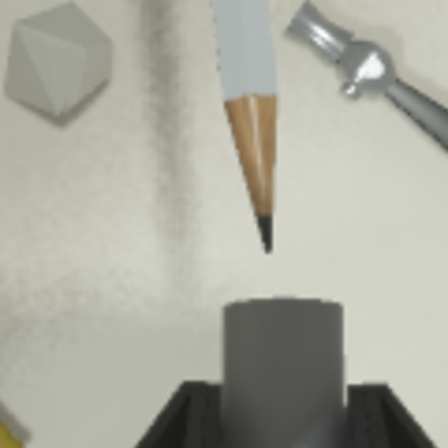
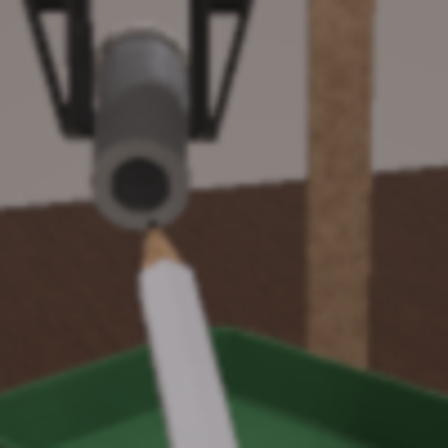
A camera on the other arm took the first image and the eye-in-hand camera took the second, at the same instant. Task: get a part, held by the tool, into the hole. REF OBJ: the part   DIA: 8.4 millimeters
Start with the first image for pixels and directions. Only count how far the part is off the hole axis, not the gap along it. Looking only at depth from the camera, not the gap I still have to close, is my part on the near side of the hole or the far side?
It's on the far side.

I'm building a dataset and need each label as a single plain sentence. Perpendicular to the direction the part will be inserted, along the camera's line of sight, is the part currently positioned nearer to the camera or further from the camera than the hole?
It is positioned further from the camera.

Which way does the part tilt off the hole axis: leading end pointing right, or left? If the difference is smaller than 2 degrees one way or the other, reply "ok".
Right

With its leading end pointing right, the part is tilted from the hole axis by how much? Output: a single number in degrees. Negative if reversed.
6

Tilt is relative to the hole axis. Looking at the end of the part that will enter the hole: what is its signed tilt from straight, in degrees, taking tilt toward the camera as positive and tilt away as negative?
-5°

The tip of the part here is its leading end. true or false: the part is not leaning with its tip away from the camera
false
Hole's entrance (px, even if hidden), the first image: (283, 308)
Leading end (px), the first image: (268, 253)
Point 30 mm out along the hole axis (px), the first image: (281, 83)
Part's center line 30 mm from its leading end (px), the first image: (242, 27)
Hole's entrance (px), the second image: (140, 186)
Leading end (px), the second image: (151, 220)
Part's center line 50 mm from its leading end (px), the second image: (192, 402)
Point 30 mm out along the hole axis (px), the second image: (138, 295)
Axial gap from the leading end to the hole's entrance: 7.6 mm
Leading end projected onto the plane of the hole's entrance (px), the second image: (152, 195)
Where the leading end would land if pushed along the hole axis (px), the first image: (268, 310)

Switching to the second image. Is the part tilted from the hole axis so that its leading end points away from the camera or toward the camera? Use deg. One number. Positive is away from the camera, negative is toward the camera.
5
